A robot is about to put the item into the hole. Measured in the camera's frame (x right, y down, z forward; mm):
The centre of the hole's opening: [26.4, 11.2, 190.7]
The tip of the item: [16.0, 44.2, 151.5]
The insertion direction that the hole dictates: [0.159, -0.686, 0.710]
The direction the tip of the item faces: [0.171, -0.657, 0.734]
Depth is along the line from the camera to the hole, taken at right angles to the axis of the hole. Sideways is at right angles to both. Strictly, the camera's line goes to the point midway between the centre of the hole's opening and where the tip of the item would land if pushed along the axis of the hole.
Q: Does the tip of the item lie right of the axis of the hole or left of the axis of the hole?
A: left
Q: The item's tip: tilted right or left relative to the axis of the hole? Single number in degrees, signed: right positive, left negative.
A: +1
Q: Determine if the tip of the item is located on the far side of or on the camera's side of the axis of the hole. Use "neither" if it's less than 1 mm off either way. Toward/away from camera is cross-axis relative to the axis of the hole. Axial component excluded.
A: camera's side
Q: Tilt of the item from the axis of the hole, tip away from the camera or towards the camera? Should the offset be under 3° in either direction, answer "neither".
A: neither
